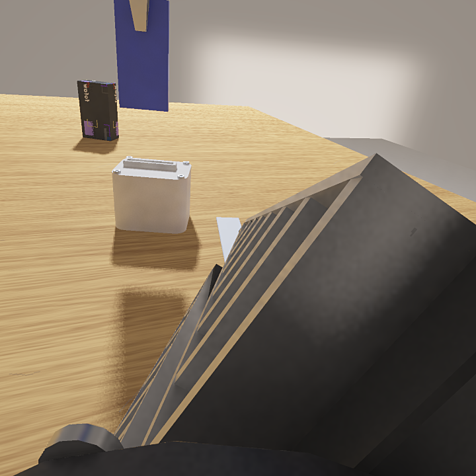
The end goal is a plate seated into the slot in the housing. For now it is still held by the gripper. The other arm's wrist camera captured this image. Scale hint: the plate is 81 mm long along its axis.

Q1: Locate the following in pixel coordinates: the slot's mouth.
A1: (150, 161)
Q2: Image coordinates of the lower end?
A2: (144, 109)
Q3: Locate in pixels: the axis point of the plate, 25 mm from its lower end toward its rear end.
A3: (143, 77)
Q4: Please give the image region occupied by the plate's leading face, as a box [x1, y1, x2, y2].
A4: [119, 106, 168, 111]
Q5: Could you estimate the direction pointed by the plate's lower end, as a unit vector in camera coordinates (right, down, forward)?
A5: [-0.09, 0.89, 0.44]
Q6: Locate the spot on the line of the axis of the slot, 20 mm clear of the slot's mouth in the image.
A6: (150, 139)
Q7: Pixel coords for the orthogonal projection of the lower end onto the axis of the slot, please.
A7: (149, 110)
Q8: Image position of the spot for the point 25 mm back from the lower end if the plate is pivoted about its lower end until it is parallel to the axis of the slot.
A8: (143, 77)
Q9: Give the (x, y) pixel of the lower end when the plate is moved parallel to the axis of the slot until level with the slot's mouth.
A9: (145, 160)
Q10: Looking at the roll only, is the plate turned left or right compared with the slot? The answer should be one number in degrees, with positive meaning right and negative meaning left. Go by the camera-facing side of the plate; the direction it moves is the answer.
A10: 1
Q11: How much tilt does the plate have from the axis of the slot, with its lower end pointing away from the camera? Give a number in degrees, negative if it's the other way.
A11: -1
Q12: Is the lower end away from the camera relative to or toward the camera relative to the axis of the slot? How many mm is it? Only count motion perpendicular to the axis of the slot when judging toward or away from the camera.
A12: Can't tell exactly from this view: probably between 9.0 mm toward and 4.0 mm away. I'd look again from closer, or from another side.
